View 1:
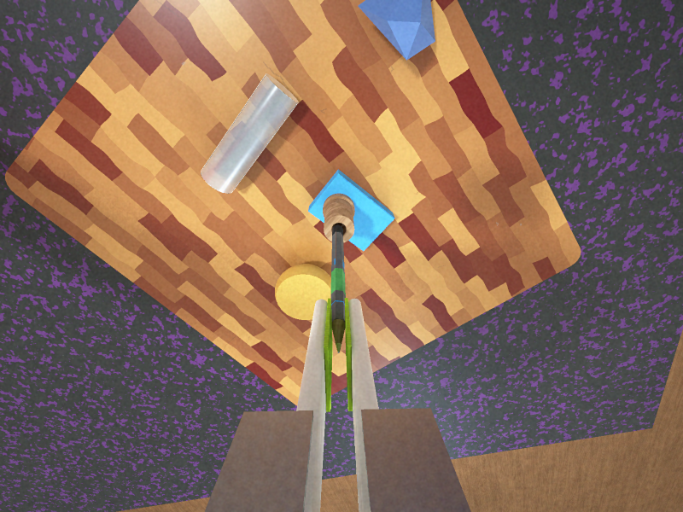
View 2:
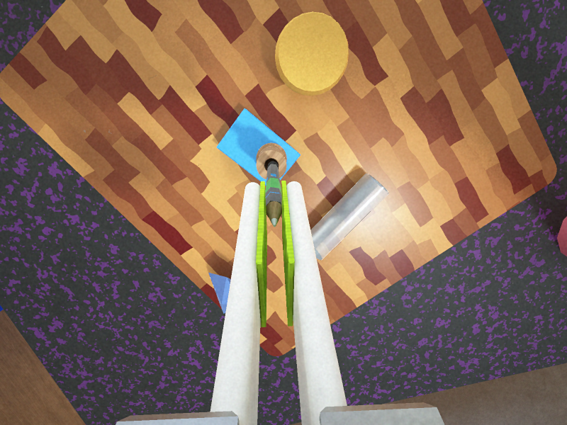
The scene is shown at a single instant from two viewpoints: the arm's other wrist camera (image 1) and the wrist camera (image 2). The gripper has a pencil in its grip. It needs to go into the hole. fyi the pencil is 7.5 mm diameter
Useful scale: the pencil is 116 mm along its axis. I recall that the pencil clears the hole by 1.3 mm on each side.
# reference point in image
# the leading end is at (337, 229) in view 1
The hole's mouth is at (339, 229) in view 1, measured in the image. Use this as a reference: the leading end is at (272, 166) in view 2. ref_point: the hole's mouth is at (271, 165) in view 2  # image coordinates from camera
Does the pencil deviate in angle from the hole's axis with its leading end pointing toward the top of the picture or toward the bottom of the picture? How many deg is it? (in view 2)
0°
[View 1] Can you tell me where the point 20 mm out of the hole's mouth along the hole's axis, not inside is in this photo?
(339, 242)
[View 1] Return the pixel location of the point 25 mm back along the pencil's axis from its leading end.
(337, 245)
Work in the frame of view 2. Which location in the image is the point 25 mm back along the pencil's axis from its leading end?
(273, 172)
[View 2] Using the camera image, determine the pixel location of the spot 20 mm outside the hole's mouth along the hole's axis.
(271, 170)
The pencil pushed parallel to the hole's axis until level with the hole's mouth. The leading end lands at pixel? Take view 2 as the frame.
(272, 166)
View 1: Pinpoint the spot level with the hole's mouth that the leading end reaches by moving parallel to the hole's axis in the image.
(337, 229)
